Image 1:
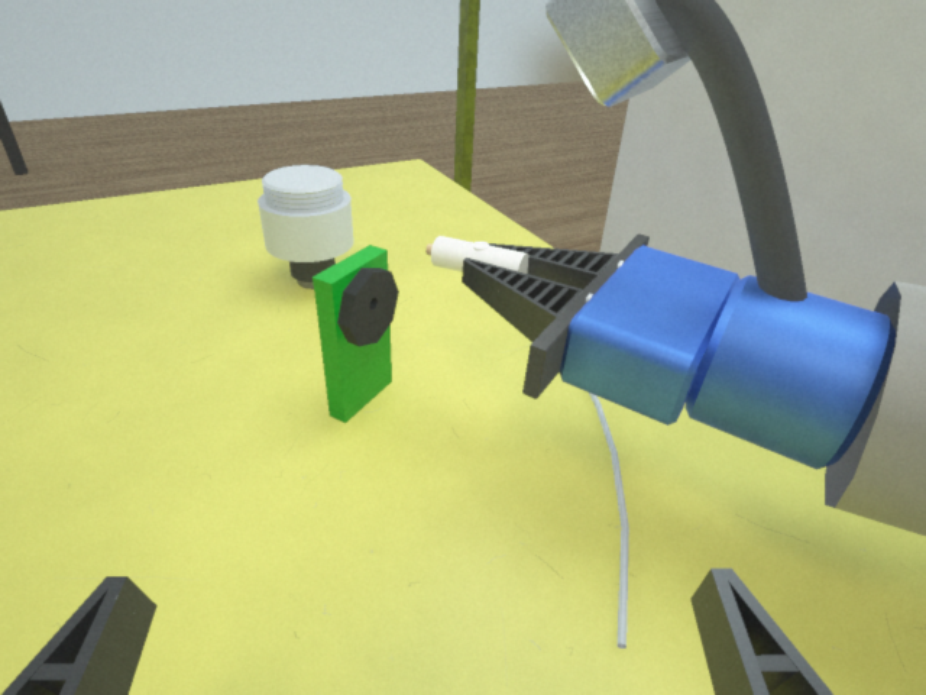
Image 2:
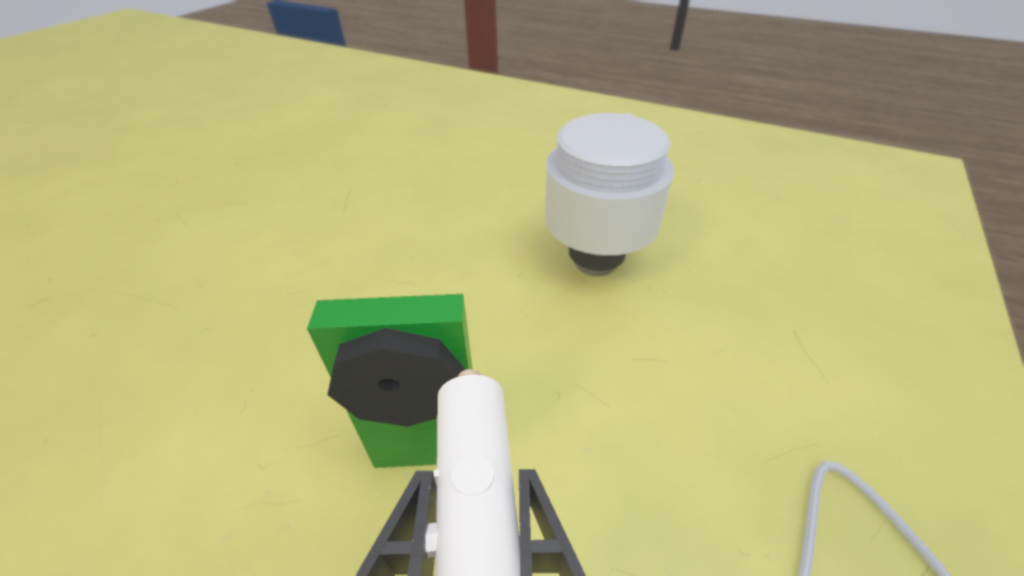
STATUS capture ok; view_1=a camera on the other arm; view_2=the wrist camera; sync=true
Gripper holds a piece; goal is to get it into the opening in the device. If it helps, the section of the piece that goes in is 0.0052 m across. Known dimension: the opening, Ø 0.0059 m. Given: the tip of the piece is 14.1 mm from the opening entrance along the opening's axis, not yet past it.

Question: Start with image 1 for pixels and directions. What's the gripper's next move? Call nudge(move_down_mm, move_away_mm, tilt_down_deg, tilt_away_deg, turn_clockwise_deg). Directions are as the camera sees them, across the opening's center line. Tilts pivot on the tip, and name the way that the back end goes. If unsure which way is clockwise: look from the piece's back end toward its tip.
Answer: nudge(31.2, -8.2, 4, -2, 0)

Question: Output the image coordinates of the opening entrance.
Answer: (373, 303)

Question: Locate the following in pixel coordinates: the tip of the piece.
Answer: (428, 249)

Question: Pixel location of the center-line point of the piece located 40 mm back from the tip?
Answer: (509, 266)

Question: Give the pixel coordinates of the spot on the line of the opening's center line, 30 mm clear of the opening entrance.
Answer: (429, 323)

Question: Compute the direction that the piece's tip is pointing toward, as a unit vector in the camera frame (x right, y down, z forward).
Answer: [-0.90, -0.25, 0.36]

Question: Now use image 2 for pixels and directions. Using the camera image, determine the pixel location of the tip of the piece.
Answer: (469, 376)

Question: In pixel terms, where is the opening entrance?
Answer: (388, 384)

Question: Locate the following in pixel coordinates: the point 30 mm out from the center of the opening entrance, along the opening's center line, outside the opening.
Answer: (369, 496)

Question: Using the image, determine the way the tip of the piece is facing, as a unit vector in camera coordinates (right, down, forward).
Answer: [-0.11, -0.65, 0.75]

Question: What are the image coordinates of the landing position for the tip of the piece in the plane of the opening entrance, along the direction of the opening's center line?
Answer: (470, 328)

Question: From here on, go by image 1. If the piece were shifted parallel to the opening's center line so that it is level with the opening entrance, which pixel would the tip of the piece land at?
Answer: (402, 241)

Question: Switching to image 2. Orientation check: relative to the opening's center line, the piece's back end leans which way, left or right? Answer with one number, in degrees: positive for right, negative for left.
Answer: 3

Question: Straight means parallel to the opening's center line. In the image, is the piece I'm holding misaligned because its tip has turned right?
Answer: No
